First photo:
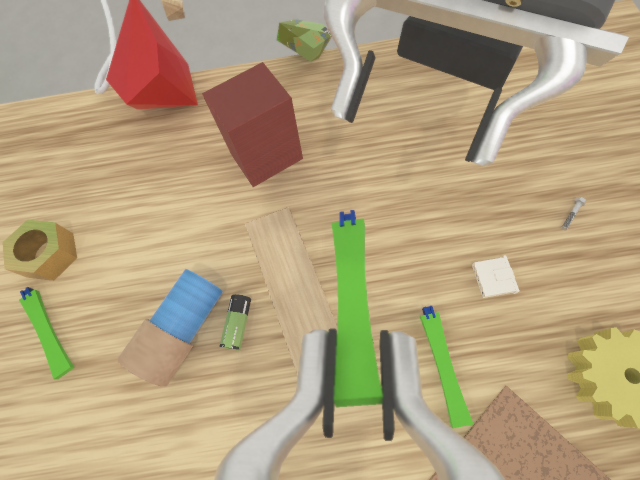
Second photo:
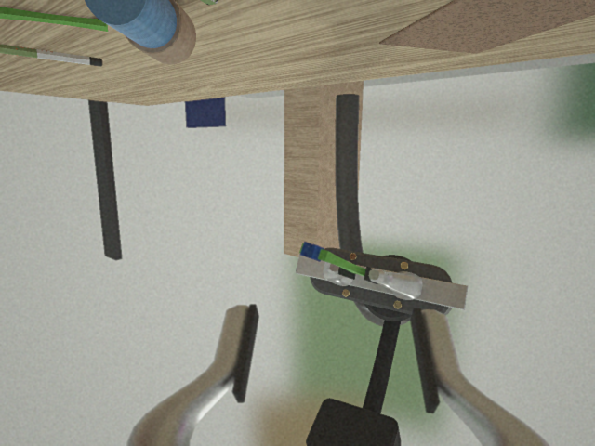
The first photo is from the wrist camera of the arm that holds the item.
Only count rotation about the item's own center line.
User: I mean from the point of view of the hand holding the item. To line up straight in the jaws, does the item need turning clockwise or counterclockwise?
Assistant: clockwise

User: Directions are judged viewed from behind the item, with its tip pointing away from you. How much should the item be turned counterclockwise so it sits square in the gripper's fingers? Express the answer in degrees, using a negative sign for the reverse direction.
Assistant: -7

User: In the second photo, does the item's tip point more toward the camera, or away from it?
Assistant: toward

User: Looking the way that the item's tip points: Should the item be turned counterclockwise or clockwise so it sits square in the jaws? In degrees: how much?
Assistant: 7 degrees clockwise

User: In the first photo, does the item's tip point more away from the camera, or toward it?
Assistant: away
